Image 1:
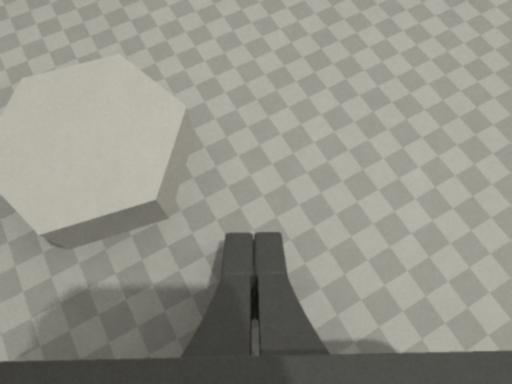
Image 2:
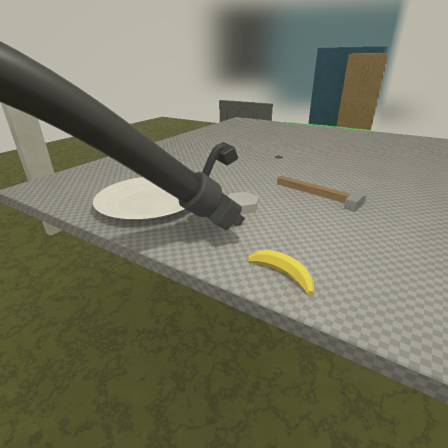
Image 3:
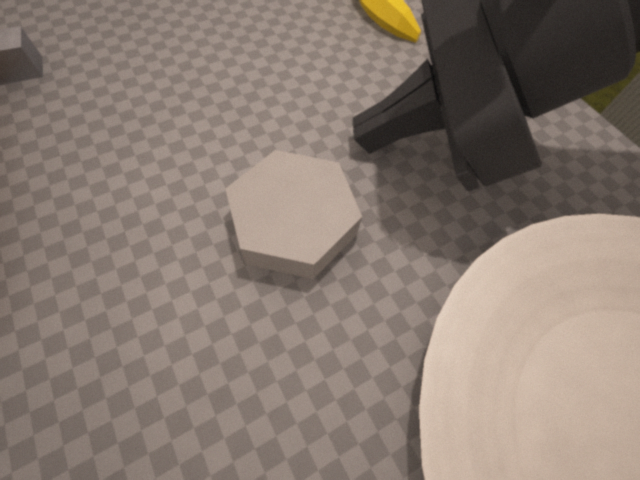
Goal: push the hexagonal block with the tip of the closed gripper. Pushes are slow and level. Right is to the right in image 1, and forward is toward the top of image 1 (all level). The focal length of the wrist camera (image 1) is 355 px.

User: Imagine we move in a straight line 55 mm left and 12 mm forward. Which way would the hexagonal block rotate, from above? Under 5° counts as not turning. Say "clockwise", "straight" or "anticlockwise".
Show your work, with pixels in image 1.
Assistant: The push goes from [253, 254] to [100, 222].
In image 1, it goes mostly left.
The center of mass is at [95, 148]. Projected to the push's height, it's at [98, 151].
The push's line passes below the center of mass.
Pushing left, below the center of mass, turns it clockwise.
Answer: clockwise
